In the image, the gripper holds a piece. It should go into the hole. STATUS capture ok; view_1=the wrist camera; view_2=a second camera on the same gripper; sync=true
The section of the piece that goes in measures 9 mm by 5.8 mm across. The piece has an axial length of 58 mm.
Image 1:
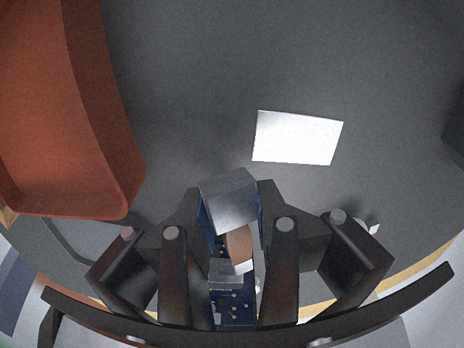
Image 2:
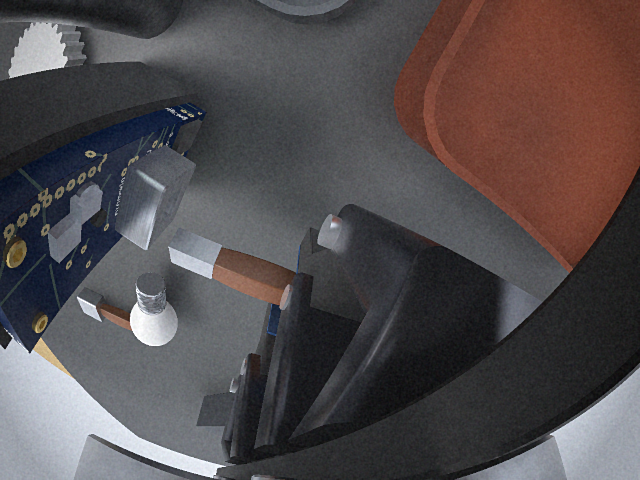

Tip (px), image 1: [243, 268]
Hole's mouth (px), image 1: [225, 270]
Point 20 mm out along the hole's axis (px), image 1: [226, 252]
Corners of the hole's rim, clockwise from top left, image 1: [217, 264], [234, 265], [234, 275], [217, 274]
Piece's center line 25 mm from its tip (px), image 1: [238, 242]
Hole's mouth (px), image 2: [170, 207]
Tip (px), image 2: [174, 245]
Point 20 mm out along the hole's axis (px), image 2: [241, 250]
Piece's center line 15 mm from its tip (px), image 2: [228, 267]
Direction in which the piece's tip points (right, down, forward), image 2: [-0.90, -0.37, -0.22]
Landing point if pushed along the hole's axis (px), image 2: [159, 235]
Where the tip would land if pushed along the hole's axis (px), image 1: [242, 272]

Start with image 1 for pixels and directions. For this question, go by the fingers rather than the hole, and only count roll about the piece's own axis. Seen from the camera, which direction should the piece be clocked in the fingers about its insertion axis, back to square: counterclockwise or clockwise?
clockwise

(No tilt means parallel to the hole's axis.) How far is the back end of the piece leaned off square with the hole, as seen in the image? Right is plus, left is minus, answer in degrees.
-10°

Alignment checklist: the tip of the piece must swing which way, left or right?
left

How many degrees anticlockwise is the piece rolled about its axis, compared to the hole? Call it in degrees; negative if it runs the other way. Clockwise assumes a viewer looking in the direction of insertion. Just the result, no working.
22

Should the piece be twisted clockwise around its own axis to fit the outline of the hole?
Yes
